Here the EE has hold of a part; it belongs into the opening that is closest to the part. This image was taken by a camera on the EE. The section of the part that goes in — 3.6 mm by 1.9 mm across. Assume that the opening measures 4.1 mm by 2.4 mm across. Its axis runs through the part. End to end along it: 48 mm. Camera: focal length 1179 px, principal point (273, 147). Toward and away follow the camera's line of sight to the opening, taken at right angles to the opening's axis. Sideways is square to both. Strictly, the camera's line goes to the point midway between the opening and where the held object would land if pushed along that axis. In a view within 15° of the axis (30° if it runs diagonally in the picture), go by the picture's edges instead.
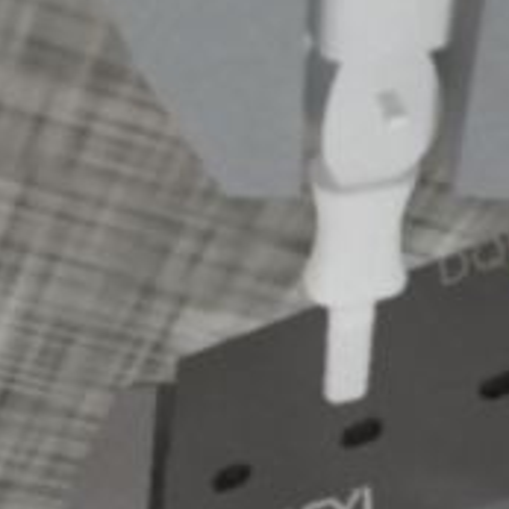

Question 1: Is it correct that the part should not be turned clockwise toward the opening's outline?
No
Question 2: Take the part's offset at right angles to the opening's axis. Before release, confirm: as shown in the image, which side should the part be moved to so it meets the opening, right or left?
Left
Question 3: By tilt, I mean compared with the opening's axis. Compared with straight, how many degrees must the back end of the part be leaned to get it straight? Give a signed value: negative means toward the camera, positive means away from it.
+16°
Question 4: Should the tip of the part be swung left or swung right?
It should be swung right.
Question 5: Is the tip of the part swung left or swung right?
It's swung left.
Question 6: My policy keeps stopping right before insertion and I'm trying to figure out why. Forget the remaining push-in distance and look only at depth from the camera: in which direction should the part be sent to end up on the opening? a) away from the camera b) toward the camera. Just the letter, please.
a
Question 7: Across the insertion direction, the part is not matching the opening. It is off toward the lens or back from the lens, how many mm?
Toward the lens, 2 mm.
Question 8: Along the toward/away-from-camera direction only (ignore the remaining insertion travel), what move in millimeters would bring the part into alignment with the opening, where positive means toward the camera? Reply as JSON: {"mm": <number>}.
{"mm": -2}
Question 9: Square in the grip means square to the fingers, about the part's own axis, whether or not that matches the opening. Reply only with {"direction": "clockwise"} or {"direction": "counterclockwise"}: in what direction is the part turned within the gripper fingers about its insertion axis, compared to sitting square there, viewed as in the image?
{"direction": "counterclockwise"}
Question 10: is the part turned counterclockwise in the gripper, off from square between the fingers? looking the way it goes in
yes
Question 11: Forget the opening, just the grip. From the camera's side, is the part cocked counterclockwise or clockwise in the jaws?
counterclockwise
